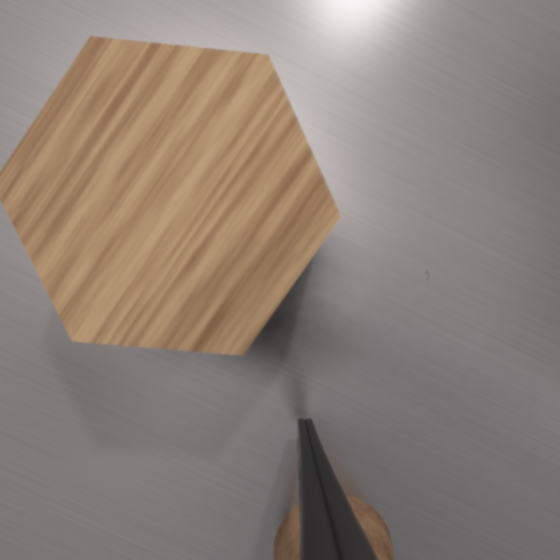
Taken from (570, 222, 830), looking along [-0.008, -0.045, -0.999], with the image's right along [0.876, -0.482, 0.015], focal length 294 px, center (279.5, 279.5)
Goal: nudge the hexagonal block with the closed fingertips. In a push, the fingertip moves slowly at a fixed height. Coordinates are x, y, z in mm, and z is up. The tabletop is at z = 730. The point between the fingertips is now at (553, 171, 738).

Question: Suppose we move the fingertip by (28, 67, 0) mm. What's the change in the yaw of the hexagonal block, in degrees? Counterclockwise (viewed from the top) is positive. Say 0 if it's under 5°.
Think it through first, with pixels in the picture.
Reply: The push goes from (304, 431) to (281, 205).
In the picture, it goes mostly up.
The center of mass is at (189, 213). Projected to the push's height, it's at (197, 217).
The push's line passes right of the center of mass.
Pushing up, right of the center of mass, turns it counterclockwise.
Answer: 28

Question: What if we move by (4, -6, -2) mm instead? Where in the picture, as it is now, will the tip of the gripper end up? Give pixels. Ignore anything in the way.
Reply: (322, 437)
